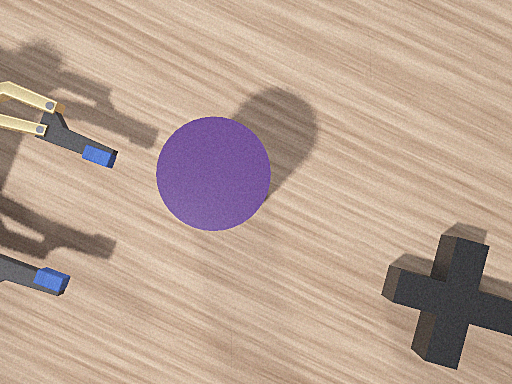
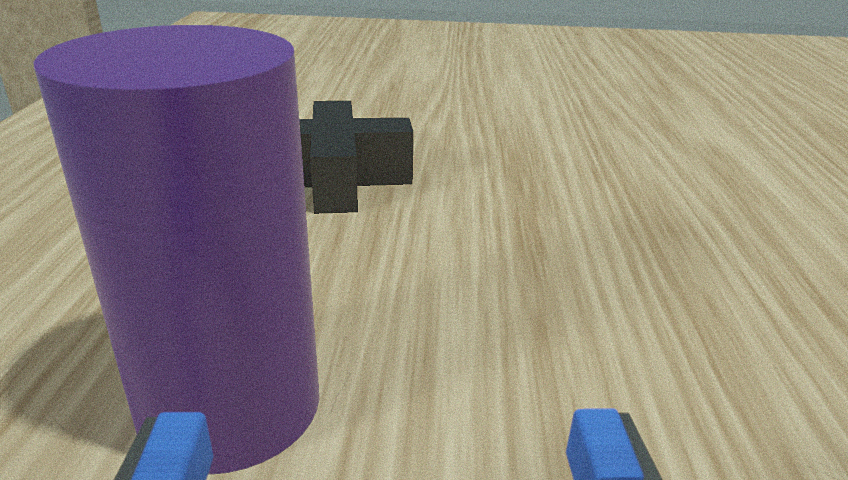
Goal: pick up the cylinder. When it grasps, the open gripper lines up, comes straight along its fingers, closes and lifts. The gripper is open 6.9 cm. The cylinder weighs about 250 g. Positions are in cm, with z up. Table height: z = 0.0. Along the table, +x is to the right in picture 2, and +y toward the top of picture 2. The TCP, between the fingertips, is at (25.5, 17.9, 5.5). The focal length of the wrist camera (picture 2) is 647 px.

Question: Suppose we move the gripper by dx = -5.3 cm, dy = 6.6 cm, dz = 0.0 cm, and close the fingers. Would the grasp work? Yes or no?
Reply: Yes

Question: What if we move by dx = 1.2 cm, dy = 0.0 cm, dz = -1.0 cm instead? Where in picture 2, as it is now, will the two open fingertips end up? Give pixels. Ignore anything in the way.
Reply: (278, 471) and (621, 467)

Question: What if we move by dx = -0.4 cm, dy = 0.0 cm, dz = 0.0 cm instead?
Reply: (190, 434) and (550, 430)

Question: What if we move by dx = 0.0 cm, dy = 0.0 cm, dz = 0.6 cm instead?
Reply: (205, 414) and (572, 410)

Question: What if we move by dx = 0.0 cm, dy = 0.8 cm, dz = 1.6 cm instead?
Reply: (210, 339) and (572, 338)

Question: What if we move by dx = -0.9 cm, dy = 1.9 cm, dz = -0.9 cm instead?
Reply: (198, 398) and (506, 396)

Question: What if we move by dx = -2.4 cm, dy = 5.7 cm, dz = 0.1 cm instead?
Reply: (177, 265) and (438, 265)
